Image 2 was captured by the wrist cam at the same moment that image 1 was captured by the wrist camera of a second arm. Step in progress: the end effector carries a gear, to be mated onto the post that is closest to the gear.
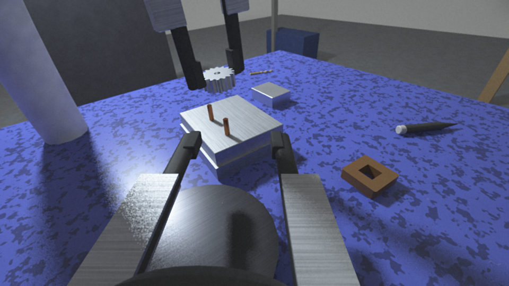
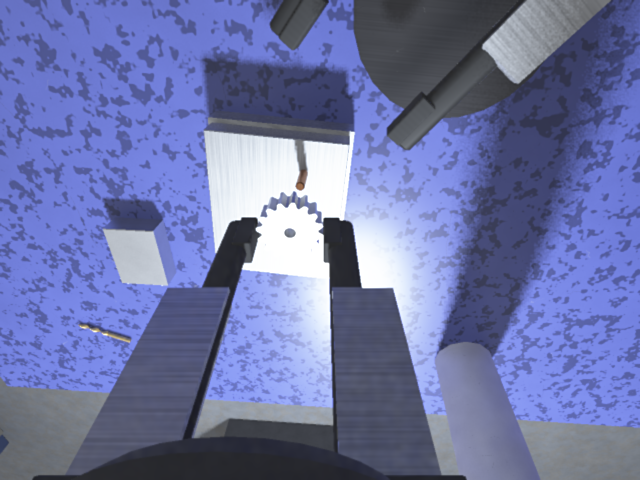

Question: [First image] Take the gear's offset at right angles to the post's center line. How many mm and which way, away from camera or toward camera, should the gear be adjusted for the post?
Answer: 1.4 mm toward the camera.

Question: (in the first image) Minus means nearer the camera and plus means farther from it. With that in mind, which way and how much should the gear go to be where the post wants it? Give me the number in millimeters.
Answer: -1.4 mm
